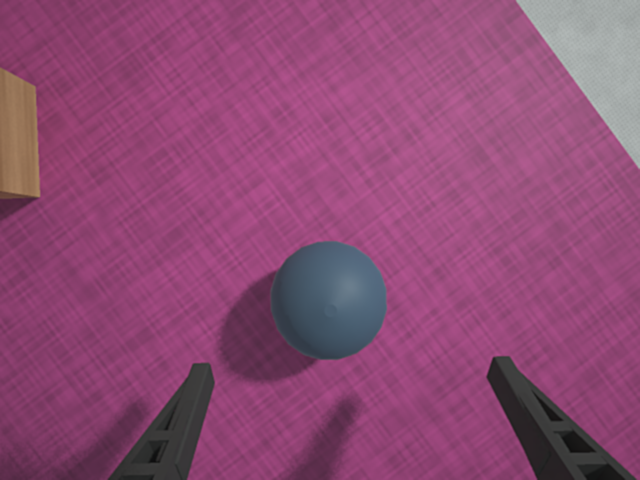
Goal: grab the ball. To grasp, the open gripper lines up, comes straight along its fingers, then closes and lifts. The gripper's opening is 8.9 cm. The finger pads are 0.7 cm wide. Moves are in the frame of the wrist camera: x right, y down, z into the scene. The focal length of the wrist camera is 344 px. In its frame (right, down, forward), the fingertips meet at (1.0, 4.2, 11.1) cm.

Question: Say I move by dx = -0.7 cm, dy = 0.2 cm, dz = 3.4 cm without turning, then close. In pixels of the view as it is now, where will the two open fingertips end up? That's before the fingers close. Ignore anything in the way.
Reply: (222, 346) and (433, 341)

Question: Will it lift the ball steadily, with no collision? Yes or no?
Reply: No

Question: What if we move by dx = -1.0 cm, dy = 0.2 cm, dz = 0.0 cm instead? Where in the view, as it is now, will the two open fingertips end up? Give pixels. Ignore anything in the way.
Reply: (181, 377) and (456, 371)

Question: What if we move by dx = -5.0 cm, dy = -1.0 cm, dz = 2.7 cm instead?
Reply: (108, 323) and (331, 318)

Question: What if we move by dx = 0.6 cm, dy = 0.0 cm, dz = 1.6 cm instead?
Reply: (242, 356) and (483, 350)

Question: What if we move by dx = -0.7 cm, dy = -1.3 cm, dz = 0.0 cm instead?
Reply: (190, 332) and (465, 326)

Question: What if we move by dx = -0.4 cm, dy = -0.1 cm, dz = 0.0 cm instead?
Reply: (201, 370) and (476, 364)

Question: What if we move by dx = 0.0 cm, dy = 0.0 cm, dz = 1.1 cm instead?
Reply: (222, 359) and (474, 354)

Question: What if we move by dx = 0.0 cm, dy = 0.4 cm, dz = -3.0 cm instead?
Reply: (174, 437) and (550, 428)
